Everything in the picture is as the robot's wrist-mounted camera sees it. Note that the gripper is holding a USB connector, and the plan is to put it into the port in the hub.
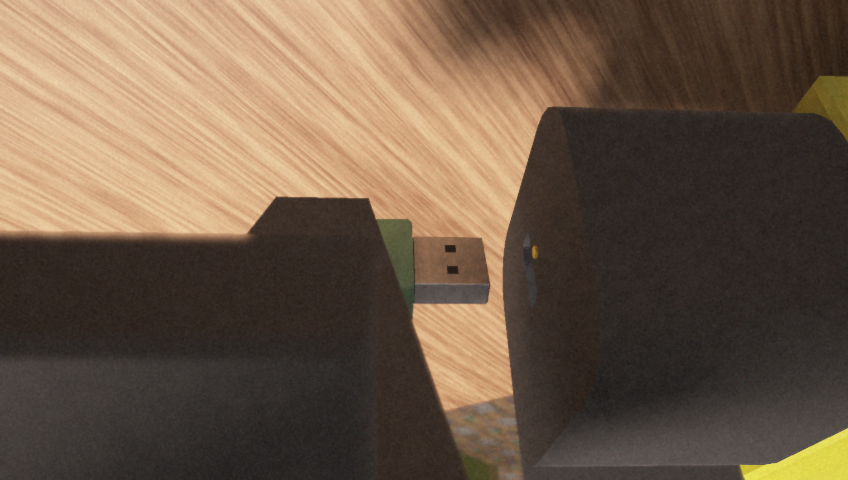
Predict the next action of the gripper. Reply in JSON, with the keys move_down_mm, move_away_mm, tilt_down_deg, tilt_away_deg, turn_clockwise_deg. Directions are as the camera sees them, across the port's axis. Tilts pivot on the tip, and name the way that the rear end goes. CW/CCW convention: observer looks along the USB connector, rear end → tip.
{"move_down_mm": -0.1, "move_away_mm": 0.2, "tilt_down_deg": 0, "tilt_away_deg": 0, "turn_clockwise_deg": 17}
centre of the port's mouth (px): [529, 269]
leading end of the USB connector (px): [484, 269]
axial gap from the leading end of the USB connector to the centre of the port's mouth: 7.5 mm
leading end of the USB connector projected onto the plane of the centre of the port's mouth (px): [529, 270]
